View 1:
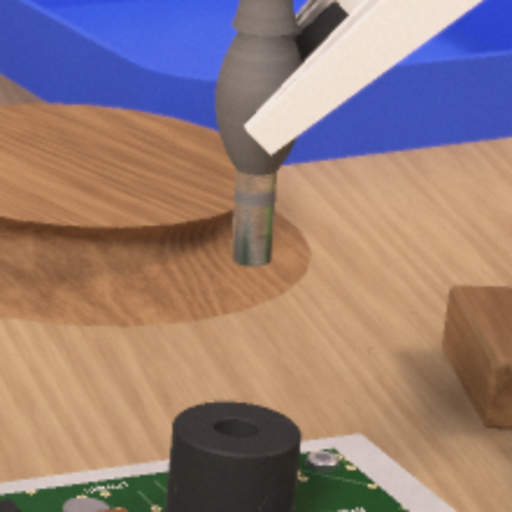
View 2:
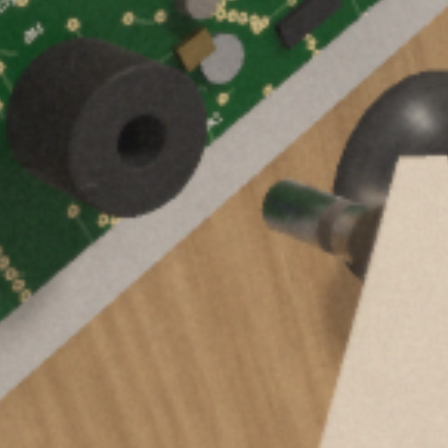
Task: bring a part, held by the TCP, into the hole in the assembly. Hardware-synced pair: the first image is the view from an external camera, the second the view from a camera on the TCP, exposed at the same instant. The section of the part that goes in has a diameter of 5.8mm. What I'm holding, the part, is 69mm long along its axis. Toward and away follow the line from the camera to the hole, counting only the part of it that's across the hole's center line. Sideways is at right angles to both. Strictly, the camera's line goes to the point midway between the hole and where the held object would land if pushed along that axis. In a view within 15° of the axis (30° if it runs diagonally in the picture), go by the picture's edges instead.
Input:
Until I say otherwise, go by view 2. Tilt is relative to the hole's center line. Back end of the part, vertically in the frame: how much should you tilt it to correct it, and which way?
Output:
3°, down

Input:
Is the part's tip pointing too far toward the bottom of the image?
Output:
Yes
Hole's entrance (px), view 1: (237, 427)
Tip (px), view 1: (251, 259)
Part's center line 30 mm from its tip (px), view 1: (262, 58)
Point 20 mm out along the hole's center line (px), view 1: (249, 300)
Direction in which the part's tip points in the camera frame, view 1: [-0.01, 0.92, 0.40]
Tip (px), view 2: (281, 204)
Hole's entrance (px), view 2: (142, 141)
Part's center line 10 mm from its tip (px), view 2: (344, 228)
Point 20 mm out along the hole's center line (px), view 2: (244, 188)
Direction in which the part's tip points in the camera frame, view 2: [-0.76, -0.18, 0.63]
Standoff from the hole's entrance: 26.4 mm
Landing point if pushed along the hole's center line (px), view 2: (144, 141)
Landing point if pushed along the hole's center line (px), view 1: (235, 427)

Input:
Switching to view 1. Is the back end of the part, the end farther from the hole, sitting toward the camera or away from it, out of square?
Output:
Toward the camera

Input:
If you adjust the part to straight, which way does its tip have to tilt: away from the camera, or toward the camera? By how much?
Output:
Toward the camera, 2 degrees
